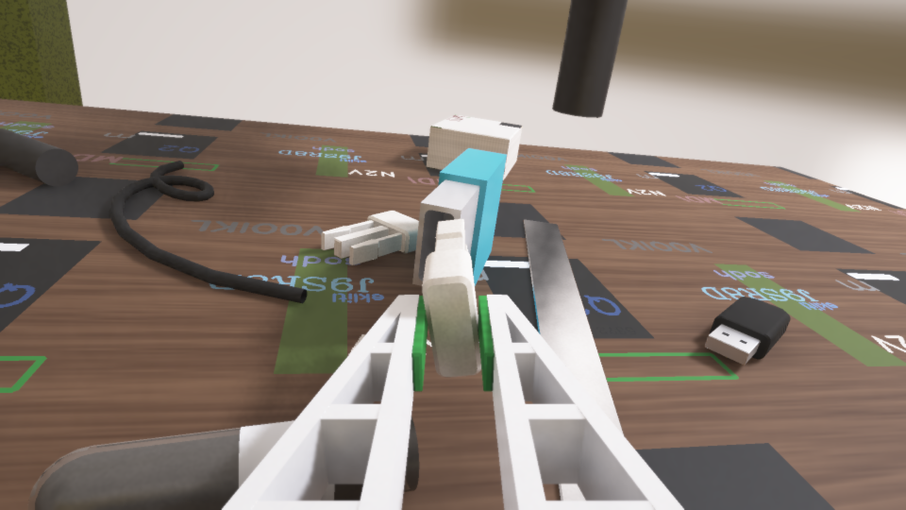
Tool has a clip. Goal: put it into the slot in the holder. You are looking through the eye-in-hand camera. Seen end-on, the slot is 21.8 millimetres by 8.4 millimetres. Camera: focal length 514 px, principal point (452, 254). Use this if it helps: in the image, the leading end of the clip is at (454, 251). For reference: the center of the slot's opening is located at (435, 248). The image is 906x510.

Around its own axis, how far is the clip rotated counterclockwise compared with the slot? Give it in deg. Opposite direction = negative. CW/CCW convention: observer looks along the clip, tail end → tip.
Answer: 14
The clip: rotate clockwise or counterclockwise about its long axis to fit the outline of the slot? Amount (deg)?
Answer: Clockwise, 14°
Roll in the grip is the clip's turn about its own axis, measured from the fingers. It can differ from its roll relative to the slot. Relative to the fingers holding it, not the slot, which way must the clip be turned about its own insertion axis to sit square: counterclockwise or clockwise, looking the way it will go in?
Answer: Clockwise
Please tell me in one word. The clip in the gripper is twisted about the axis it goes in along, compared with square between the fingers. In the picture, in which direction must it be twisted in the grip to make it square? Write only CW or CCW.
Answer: CW
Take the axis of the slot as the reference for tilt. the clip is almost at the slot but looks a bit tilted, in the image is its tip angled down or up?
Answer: its tip is angled up.
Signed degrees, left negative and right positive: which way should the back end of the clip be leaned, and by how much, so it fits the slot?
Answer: -12°
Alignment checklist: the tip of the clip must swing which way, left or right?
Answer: right
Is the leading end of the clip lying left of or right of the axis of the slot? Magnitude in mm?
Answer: Right, 6.0 mm
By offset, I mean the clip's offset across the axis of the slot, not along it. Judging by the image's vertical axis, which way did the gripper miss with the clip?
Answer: Up
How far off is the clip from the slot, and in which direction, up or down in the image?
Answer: 0.6 mm up
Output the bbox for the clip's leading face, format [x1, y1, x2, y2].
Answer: [437, 218, 471, 282]
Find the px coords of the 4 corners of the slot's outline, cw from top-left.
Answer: (425, 208), (455, 214), (445, 286), (417, 280)
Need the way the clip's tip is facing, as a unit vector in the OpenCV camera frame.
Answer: [0.01, -0.43, 0.90]
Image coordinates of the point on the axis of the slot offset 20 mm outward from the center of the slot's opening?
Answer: (414, 276)
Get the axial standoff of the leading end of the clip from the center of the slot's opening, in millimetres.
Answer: 2.4 mm
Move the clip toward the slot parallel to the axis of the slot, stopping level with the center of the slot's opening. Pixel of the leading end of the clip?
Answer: (456, 248)
